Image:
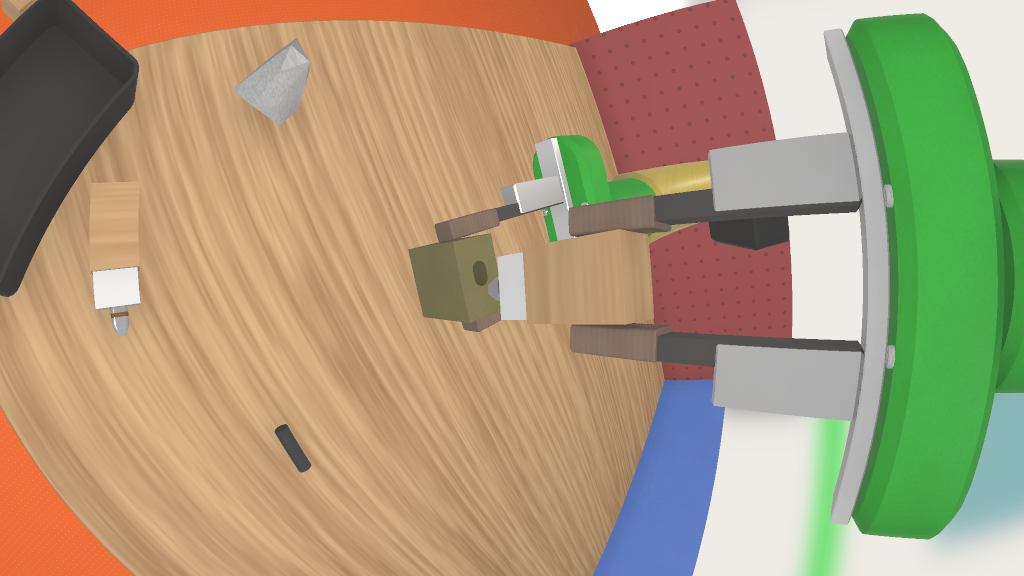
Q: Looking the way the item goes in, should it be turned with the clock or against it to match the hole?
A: Against it
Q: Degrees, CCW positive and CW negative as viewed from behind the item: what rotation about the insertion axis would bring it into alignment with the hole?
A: 13.3°
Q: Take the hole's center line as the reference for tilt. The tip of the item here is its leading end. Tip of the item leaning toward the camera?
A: No
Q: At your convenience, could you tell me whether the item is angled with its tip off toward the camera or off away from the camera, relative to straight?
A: Away
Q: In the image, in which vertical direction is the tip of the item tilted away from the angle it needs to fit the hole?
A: Down
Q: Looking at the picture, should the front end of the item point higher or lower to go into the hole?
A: higher
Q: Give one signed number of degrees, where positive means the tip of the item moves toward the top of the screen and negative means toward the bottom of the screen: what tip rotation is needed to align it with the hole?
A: 3.5
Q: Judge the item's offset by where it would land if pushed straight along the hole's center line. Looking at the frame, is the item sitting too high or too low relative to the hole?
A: Too low
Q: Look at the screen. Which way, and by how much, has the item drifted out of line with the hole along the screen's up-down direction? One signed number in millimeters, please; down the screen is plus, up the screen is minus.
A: +8 mm
